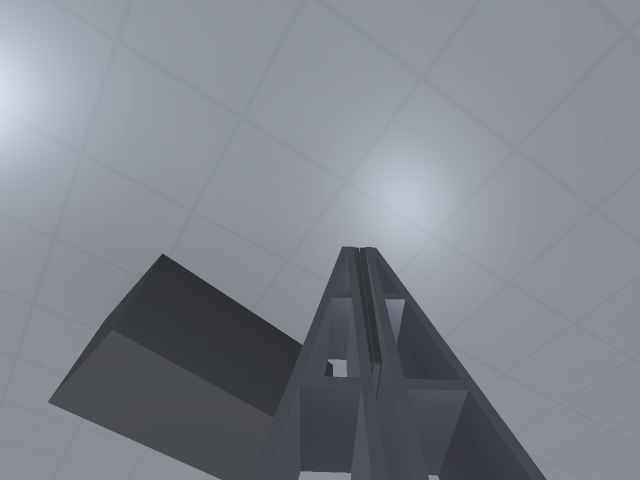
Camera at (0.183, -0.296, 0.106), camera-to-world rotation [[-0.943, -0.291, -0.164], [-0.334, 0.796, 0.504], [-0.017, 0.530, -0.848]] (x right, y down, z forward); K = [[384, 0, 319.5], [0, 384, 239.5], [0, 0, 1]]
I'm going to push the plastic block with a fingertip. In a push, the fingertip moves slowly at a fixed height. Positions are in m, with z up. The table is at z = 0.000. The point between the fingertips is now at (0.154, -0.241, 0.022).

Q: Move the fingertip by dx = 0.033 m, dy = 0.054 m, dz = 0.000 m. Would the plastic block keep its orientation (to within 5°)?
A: No
